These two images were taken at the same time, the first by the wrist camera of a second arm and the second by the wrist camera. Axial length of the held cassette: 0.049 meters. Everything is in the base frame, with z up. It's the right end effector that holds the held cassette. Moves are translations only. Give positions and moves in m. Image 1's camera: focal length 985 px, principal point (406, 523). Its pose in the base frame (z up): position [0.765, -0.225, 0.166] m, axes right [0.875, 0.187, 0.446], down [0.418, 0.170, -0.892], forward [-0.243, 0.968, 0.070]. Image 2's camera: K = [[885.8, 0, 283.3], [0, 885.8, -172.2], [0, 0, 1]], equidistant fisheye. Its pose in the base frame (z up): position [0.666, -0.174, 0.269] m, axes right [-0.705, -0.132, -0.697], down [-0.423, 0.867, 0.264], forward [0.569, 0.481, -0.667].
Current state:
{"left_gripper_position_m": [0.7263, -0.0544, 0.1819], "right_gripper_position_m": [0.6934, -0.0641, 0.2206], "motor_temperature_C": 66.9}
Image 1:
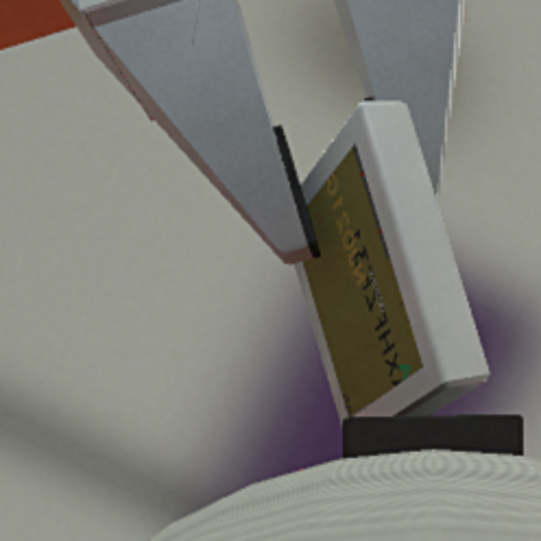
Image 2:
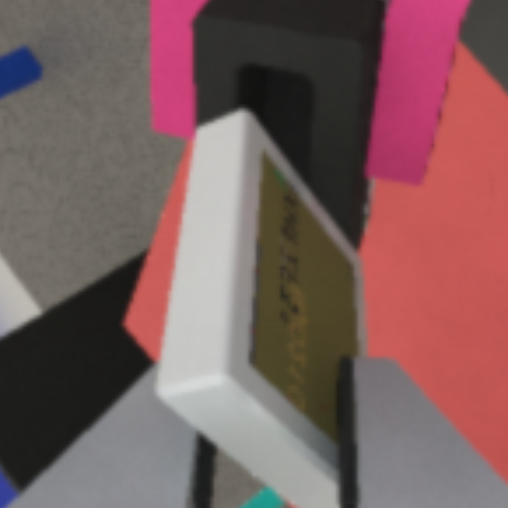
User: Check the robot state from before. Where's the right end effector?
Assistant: [0.6934, -0.0641, 0.2206]

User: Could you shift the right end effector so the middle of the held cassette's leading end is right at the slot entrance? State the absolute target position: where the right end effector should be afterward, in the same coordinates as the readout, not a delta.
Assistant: [0.6982, -0.0642, 0.2185]
